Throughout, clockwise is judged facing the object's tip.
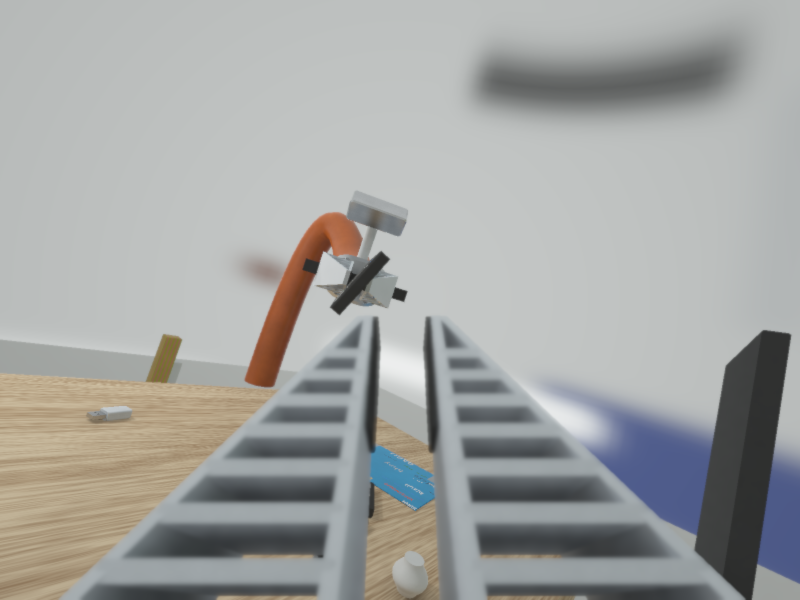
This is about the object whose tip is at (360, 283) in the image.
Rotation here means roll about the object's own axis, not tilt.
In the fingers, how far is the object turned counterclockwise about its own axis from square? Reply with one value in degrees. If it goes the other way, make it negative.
-24

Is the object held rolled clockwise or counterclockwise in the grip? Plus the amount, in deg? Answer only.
Clockwise, 24°
